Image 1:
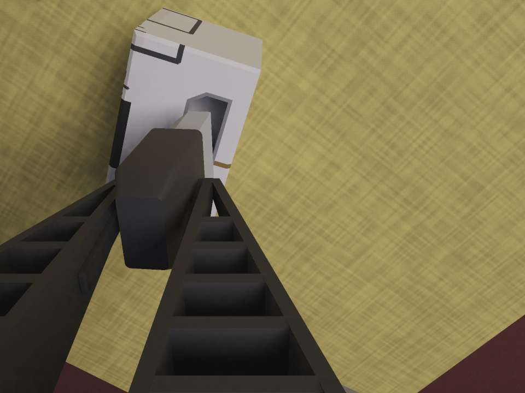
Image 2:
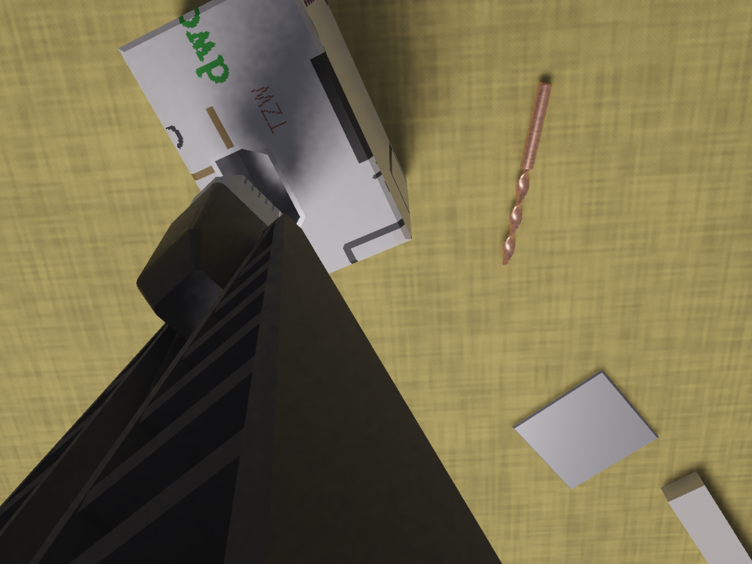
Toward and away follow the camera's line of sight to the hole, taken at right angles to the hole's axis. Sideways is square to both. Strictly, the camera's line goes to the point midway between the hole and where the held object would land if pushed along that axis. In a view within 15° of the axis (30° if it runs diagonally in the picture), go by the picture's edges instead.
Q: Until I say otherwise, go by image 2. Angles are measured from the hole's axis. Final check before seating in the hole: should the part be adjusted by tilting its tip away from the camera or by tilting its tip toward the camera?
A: It should be adjusted by tilting its tip 4° toward the camera.
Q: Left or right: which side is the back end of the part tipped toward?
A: Right
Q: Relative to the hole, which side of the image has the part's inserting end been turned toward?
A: Left
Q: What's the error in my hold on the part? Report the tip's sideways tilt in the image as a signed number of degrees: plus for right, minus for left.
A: -3°
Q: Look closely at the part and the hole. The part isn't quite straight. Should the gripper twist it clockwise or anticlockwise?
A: clockwise
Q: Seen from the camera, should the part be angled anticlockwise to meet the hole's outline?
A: No
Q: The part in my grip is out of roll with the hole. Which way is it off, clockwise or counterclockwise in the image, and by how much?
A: Counterclockwise, by 18°.
